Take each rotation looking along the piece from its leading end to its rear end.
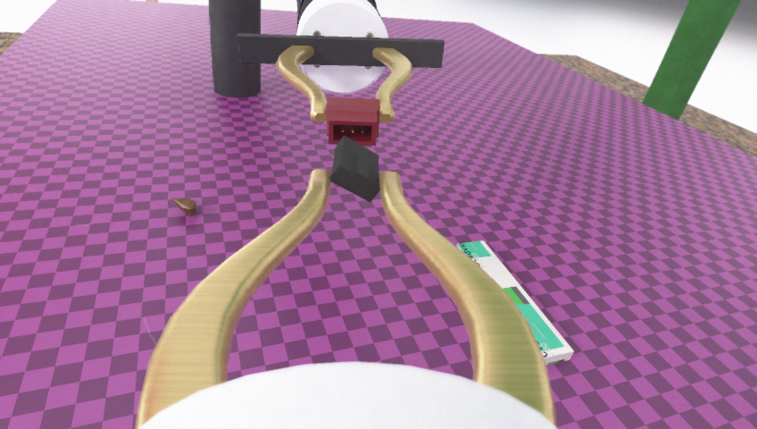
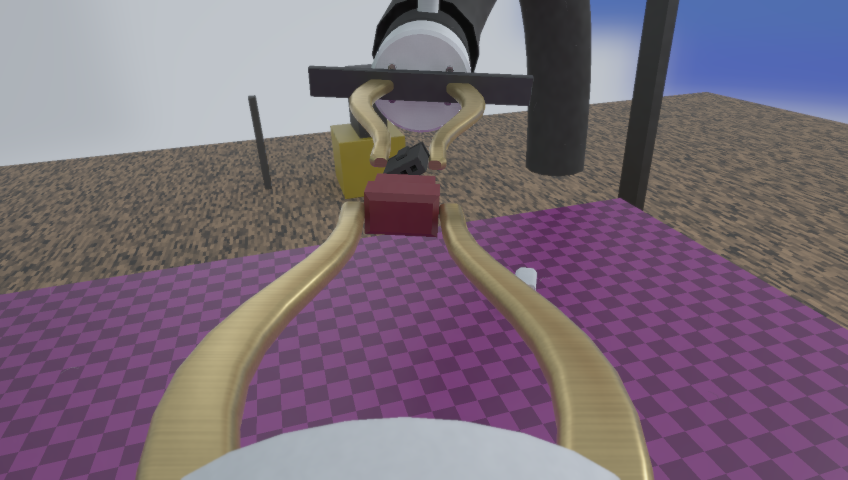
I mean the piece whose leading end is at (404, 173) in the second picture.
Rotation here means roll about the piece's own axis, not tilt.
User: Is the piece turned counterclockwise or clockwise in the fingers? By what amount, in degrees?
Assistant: counterclockwise, 31°
